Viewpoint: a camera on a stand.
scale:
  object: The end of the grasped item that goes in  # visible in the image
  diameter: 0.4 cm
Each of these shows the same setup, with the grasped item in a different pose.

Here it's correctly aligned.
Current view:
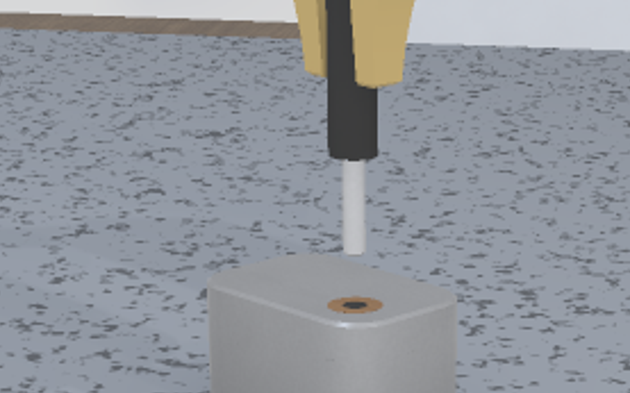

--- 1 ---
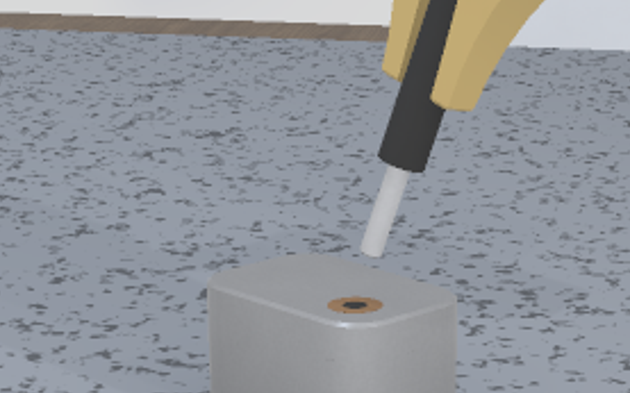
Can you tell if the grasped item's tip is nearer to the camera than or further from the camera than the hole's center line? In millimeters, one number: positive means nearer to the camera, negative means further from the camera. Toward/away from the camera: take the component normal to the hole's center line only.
-2.6
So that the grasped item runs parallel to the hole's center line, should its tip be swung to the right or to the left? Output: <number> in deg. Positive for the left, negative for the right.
-18
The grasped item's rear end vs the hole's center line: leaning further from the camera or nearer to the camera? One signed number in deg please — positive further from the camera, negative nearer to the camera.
-3
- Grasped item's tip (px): (369, 255)

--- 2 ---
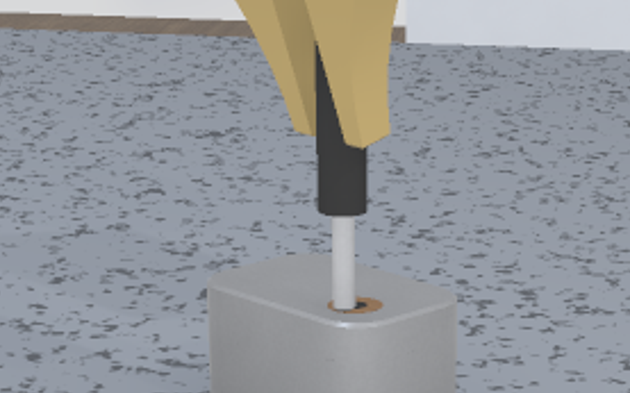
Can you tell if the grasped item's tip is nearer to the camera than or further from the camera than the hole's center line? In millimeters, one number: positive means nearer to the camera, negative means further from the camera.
2.9
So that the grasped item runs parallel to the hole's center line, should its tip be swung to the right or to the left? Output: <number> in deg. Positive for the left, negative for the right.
0
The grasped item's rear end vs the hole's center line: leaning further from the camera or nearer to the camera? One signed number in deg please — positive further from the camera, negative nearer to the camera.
0
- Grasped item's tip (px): (344, 309)

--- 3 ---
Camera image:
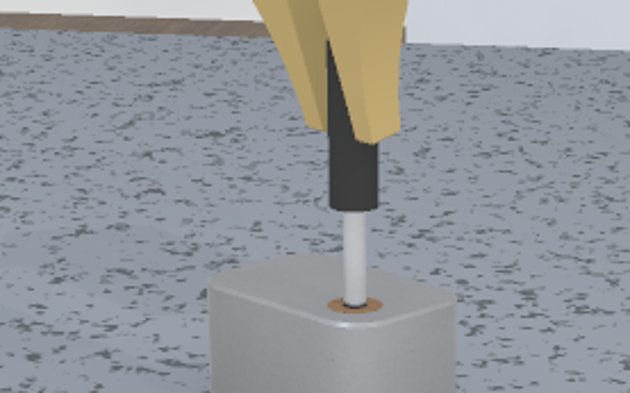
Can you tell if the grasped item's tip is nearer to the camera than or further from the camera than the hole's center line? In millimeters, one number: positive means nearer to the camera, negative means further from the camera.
-0.2
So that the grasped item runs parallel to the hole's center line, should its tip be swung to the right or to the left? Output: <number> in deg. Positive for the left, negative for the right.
0
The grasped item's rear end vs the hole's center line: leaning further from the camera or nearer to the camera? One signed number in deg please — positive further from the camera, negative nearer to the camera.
0
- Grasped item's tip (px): (355, 304)

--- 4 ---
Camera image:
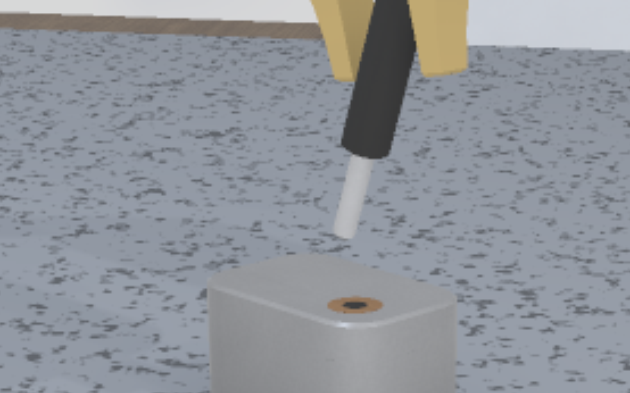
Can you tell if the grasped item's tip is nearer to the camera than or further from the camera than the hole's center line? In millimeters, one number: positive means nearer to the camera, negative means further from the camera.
-1.9
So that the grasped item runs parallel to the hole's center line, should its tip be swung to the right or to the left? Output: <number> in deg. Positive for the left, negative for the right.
-13
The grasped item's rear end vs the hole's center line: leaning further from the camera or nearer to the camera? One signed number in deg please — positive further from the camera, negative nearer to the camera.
-14
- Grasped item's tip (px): (343, 235)
